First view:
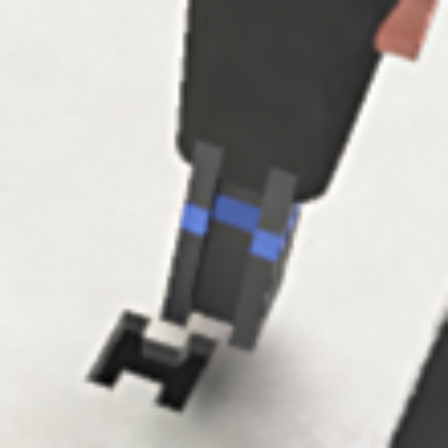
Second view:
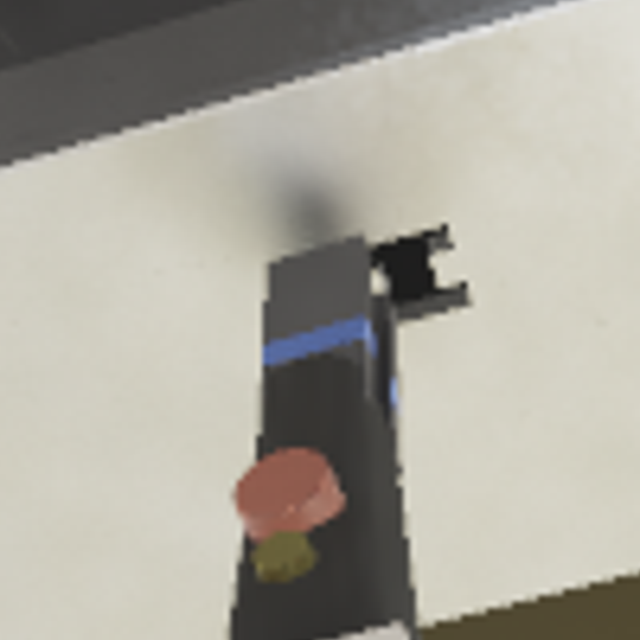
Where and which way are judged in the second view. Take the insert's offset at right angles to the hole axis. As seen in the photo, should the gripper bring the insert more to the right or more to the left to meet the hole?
It should bring it more to the right.
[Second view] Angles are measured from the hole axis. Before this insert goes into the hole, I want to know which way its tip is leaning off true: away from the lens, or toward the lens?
Away from the lens
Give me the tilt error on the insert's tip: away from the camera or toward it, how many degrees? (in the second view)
Away from the camera, 4.2°
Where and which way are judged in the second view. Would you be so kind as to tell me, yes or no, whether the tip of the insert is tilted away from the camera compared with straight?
Yes
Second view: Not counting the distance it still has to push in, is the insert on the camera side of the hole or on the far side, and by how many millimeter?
On the camera side, 2.2 mm.
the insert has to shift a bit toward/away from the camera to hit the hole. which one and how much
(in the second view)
away, 2.2 mm
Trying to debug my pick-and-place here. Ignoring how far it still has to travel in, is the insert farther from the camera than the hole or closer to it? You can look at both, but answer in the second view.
Closer
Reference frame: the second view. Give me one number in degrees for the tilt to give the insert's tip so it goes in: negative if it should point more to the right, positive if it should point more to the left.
+2.6°
